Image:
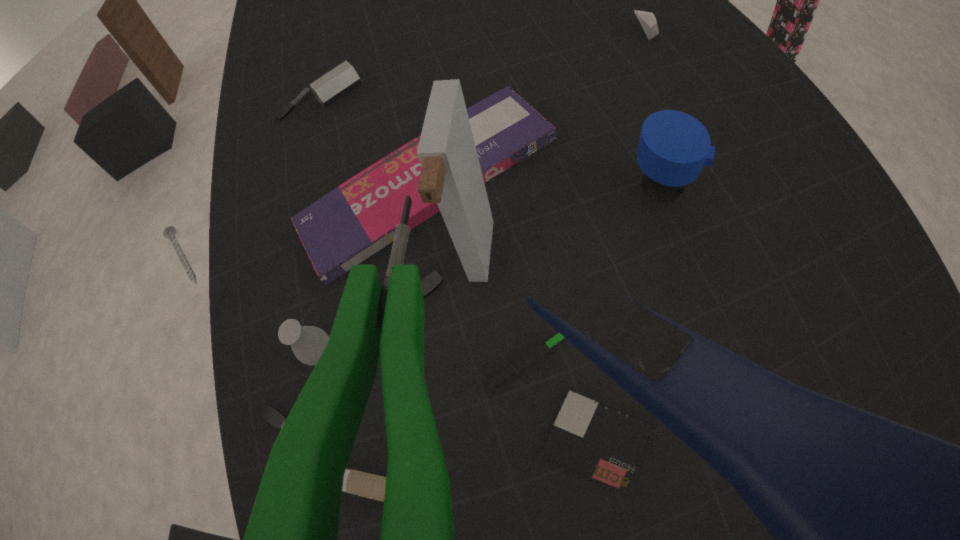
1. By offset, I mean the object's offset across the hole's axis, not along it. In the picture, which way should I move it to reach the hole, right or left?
right
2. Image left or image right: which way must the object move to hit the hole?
Image right
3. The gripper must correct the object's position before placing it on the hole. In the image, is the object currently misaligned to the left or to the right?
To the left
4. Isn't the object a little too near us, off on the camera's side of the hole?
No
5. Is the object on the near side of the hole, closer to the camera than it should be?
No
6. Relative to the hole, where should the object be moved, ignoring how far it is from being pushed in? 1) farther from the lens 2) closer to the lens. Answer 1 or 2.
2
